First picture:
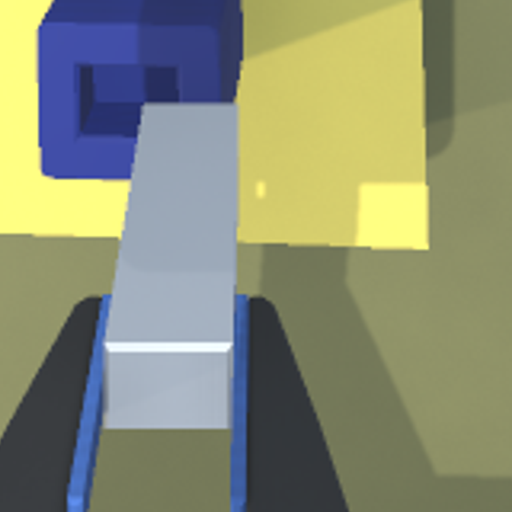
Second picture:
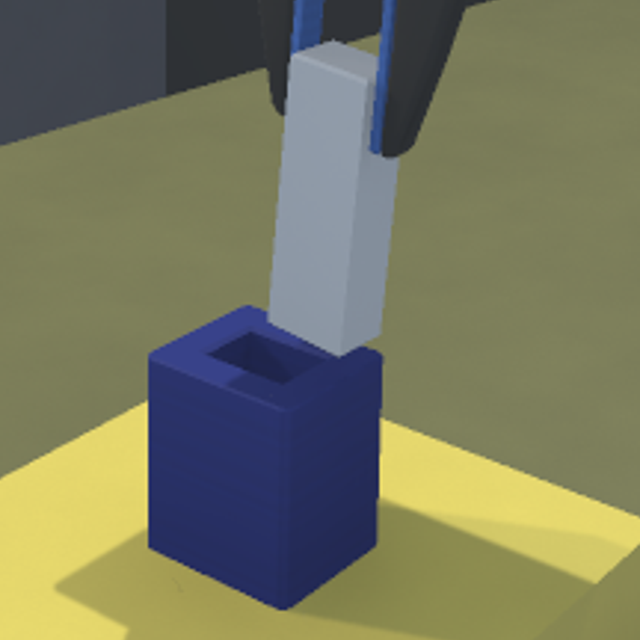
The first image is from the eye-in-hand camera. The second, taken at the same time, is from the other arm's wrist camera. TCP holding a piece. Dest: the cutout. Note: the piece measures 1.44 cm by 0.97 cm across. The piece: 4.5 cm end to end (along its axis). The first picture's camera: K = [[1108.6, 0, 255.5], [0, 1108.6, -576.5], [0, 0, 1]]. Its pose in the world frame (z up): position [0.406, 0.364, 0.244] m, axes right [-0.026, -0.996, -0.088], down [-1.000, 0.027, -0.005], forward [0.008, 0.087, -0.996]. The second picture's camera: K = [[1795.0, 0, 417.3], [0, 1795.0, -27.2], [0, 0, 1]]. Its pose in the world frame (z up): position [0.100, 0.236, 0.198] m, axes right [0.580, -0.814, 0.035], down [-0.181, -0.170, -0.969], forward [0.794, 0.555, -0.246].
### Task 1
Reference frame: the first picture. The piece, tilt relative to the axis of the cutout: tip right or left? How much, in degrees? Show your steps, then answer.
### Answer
Tip at (191, 133)
30 mm back along its center line: (177, 287)
If it were straight, that would be at (156, 285)
The difference has a component of 20.9 px right
At about 8.12 px/mm, that's 20.9 / 8.12 = 2.6 mm
Its tail end leans asin(2.6 / 30) = 5° that way, so its tip points left
Answer: Left, 5 degrees
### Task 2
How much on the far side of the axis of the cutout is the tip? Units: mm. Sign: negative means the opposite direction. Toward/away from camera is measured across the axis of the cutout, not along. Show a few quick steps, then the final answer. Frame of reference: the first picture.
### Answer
The first picture: tip at (191, 133), cutout at (128, 104)
The second picture: tip at (323, 331), cutout at (265, 353)
Let g be the gap along the axis, d the offset away from the first picture's camera, and s the offset to the right in the first picture
s ≈ 10.6 mm
In the first picture it looks 0.5 mm out along the axis: 0.54 g + 0.84 d - 0.04 s = 0.5
In the second picture it looks 3.3 mm out along the axis: 0.9 g - 0.24 d - 0.37 s = 3.3
Solving: g = 7.1 mm, d = -3.5 mm
Answer: -3.5
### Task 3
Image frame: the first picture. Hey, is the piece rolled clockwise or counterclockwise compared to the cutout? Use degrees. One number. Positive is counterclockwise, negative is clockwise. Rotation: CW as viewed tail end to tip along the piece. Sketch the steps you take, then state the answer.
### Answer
Across its tip, its midline runs from (147, 133) to (234, 133)
Matched to the cutout, that would run from (147, 134) to (234, 131)
So it's rolled about 2° clockwise
Answer: -2
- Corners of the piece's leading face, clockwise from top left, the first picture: (147, 105), (234, 105), (234, 161), (147, 161)
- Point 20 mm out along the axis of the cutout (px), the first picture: (99, 190)
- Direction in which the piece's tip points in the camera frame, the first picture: [0.00, 0.00, 1.00]
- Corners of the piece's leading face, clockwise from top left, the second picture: (272, 325), (308, 306), (374, 338), (338, 357)
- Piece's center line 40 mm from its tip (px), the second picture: (346, 89)
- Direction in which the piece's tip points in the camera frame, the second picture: [-0.10, 0.95, 0.30]
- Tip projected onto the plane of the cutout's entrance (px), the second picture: (322, 374)
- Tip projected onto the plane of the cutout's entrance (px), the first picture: (198, 104)
